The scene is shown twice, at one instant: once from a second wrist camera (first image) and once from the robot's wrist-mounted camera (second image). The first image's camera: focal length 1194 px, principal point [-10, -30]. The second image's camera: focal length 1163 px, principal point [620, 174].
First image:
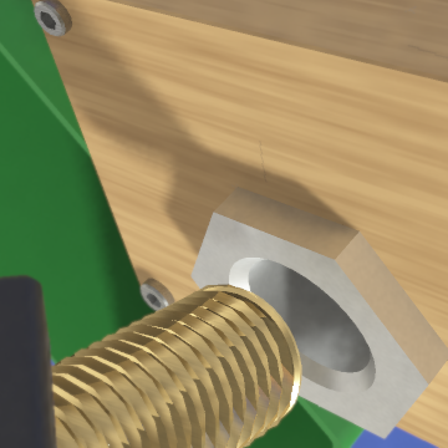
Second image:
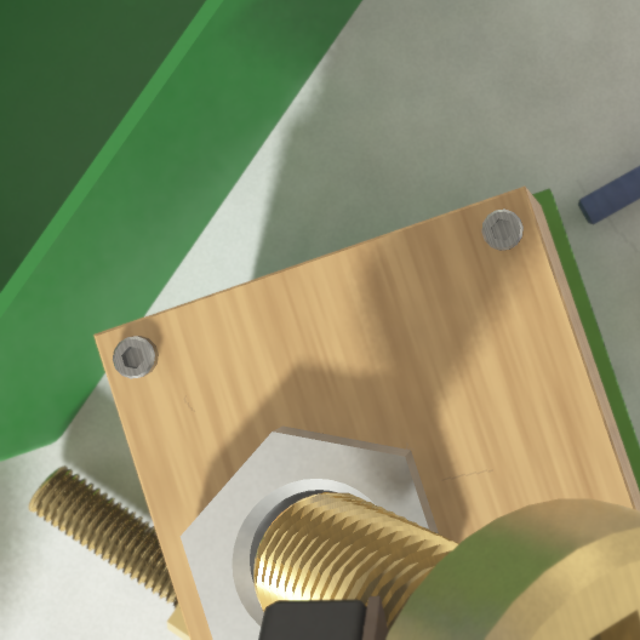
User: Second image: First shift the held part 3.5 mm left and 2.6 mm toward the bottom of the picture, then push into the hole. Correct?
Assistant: No. Tilt the held part's tail end 31 degrees left, pivoting on its tip. Then make that move, and guide it straight in.
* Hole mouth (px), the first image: [299, 325]
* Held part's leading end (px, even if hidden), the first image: [239, 354]
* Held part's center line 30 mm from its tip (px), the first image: [110, 432]
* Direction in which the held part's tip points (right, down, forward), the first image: [0.66, -0.07, 0.75]
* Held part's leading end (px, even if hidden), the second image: [321, 562]
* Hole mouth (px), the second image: [314, 561]
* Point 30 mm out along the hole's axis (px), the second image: [257, 624]
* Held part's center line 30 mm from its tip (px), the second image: [404, 614]
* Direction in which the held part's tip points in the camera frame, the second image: [-0.54, 0.08, 0.84]
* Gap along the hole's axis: 10.8 mm
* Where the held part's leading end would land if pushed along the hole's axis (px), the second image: [338, 543]
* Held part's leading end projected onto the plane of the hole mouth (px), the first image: [285, 301]
